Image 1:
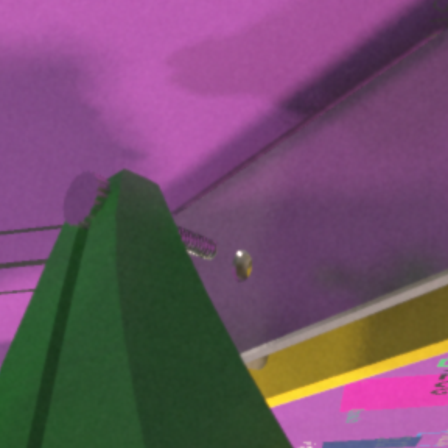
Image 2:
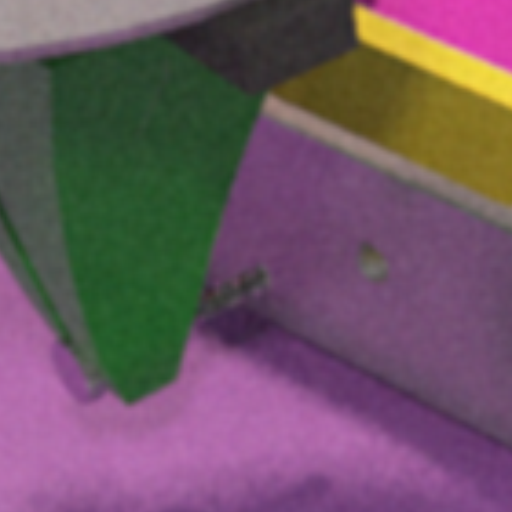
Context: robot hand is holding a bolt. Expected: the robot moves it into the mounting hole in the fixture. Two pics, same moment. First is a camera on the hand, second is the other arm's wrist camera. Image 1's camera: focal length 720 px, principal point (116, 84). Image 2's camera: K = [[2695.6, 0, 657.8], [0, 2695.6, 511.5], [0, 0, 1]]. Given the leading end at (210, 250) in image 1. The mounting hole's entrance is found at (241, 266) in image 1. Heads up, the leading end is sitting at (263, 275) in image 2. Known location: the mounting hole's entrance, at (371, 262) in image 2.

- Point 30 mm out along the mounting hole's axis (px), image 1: (69, 226)
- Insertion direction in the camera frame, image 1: [0.86, 0.29, 0.42]
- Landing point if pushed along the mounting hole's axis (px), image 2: (332, 231)
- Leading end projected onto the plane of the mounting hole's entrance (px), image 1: (266, 263)
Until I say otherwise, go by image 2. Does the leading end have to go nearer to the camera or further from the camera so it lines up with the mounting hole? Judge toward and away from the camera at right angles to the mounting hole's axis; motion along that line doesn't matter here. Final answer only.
Nearer
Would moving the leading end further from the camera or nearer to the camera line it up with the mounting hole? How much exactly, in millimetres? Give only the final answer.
3 mm nearer
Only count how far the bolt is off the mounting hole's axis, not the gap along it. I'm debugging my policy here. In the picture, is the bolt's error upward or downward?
Upward
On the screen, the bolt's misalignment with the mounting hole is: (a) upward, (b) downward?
(a) upward
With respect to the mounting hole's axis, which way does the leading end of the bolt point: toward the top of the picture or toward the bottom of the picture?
Down
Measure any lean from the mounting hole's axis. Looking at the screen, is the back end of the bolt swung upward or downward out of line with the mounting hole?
upward
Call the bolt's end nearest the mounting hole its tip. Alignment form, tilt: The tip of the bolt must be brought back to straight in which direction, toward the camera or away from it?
The tip must be brought back 8° away from the camera.
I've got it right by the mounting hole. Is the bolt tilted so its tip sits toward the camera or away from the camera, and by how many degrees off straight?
Tip toward the camera, 8°
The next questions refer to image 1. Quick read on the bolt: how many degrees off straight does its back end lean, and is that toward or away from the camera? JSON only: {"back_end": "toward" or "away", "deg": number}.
{"back_end": "toward", "deg": 8}
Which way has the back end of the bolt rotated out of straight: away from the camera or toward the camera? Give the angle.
Toward the camera, 8°
